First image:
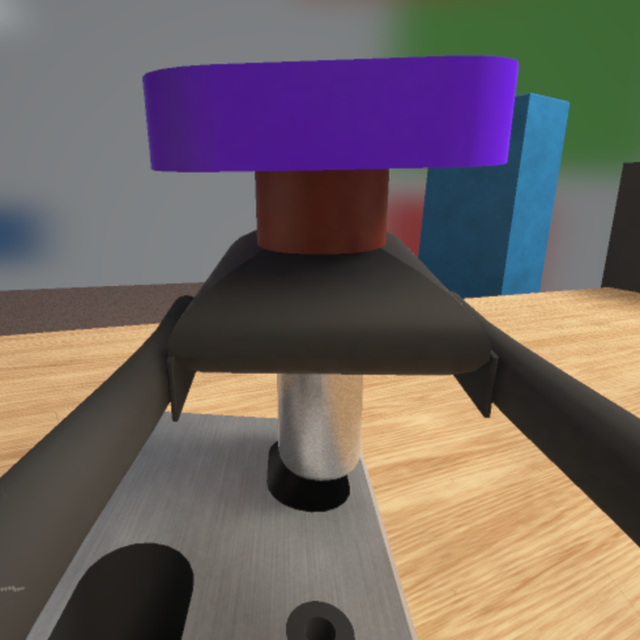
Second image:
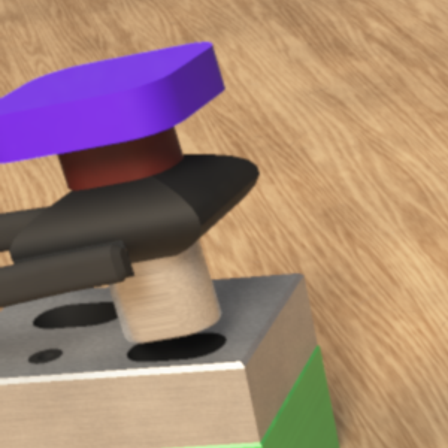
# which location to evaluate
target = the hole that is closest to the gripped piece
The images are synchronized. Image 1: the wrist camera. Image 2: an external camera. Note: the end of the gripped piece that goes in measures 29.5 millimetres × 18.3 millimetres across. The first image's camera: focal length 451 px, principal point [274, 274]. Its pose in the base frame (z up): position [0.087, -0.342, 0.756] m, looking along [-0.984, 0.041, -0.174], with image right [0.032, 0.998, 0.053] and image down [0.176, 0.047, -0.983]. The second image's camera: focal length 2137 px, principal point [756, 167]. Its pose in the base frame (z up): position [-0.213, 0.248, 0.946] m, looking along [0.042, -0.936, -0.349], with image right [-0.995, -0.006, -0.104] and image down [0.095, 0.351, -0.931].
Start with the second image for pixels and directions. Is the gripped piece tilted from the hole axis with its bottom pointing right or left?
Right

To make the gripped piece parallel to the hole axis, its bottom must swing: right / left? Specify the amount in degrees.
Left, 4 degrees

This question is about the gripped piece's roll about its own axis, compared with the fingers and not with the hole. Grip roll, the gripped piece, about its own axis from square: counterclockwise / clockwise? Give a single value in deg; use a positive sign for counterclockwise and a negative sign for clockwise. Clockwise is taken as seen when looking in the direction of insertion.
-3

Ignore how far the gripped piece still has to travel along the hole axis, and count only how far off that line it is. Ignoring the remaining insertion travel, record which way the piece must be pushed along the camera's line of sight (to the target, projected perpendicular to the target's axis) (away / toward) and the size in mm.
Away, 2.7 mm

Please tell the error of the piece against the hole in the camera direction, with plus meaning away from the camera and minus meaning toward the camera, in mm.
-2.7 mm

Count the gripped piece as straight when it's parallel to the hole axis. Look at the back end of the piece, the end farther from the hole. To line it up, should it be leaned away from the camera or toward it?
Toward it

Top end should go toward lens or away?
toward

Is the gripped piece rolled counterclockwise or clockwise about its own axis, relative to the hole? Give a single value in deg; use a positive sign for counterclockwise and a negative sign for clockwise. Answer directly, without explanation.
-2
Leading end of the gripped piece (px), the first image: [318, 437]
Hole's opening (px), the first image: [307, 468]
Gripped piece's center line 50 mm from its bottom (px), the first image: [319, 230]
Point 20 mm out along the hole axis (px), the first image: [312, 389]
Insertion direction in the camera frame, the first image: [-0.05, 0.98, 0.17]
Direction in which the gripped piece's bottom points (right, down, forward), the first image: [0.02, 0.96, 0.28]
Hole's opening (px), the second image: [176, 347]
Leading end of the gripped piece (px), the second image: [174, 328]
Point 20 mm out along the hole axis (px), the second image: [163, 285]
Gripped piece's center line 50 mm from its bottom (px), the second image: [125, 168]
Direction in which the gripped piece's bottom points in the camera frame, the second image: [0.21, 0.94, 0.27]
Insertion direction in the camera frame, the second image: [0.10, 0.93, 0.35]
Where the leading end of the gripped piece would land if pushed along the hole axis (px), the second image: [179, 350]
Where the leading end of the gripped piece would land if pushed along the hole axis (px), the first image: [316, 465]
